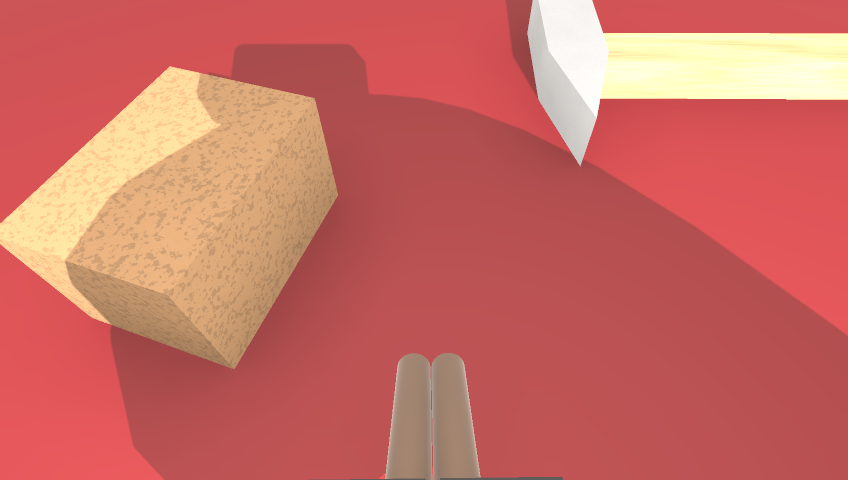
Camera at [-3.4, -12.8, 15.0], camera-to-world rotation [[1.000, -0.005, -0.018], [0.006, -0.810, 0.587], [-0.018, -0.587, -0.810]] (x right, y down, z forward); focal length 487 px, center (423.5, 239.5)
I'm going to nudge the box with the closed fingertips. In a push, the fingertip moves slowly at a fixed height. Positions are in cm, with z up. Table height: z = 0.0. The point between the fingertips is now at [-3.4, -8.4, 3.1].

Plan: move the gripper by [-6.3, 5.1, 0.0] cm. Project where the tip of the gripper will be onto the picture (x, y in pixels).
[229, 219]

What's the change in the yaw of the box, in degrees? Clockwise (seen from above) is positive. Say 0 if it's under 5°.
0

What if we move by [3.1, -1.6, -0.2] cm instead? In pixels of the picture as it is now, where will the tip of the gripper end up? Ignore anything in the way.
[564, 447]

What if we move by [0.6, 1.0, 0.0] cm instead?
[454, 340]

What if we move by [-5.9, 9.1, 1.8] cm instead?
[253, 91]

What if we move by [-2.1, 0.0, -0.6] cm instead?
[351, 385]

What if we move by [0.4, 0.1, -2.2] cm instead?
[444, 399]
